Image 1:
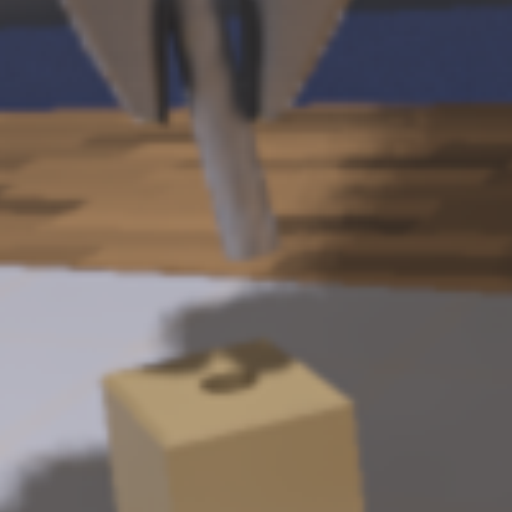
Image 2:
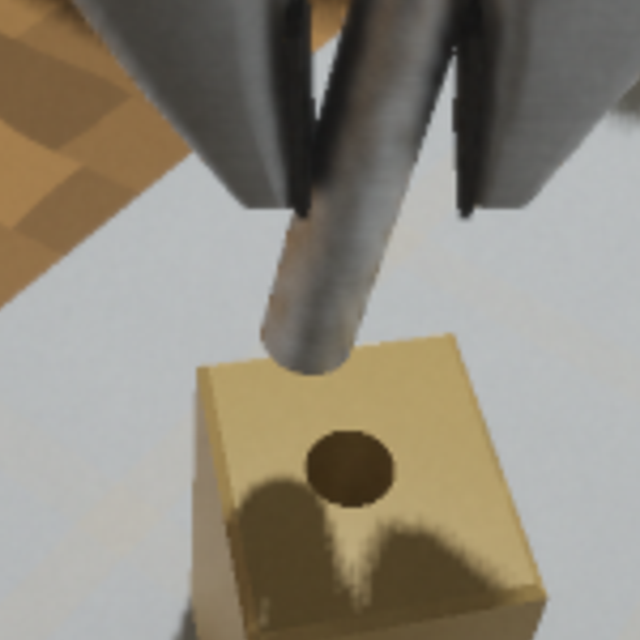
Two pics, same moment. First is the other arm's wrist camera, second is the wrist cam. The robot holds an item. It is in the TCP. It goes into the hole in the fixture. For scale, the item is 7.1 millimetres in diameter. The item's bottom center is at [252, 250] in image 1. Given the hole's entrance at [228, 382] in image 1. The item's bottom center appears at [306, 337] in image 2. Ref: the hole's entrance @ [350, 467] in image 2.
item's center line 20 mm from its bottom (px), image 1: [215, 97]
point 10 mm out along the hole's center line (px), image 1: [220, 307]
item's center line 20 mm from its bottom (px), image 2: [364, 149]
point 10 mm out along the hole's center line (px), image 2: [361, 395]
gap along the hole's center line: 17 mm
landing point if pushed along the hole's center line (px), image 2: [292, 464]
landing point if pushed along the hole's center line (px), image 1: [266, 377]

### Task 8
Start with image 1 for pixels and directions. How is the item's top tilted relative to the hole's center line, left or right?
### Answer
left
